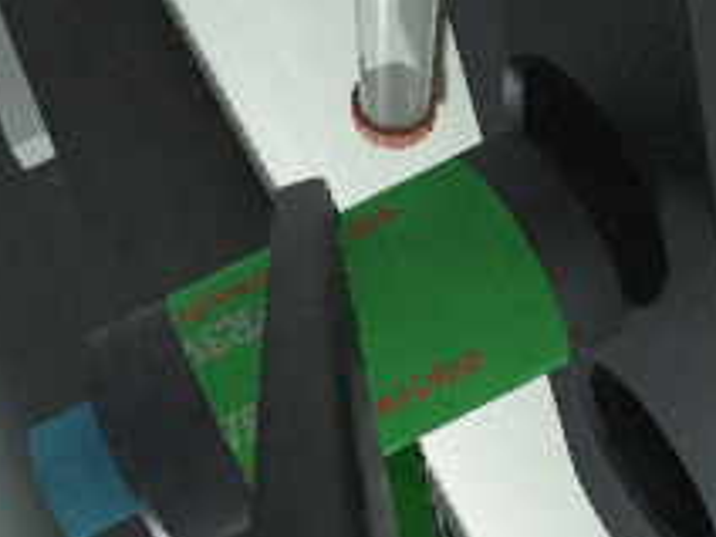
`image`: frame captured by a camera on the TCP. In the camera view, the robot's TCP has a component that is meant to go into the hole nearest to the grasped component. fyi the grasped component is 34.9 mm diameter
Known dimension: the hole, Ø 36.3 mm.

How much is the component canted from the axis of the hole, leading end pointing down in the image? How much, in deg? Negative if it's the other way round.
-1
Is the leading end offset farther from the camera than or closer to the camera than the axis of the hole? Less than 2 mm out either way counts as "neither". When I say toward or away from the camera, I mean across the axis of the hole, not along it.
Farther
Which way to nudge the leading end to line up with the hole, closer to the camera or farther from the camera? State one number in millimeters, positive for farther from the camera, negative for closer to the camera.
-9.3
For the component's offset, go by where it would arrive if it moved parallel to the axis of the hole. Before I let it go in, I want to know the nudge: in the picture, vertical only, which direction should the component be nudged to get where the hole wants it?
Up
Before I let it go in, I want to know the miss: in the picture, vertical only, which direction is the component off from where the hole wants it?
Down
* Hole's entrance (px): [577, 179]
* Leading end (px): [566, 228]
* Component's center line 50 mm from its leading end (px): [273, 375]
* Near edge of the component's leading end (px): [598, 214]
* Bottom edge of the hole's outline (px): [641, 292]
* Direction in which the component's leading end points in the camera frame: [0.90, -0.44, 0.06]
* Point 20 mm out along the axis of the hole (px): [455, 238]
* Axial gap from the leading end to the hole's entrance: 2.0 mm
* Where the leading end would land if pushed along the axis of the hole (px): [577, 222]
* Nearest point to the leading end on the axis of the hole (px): [566, 185]
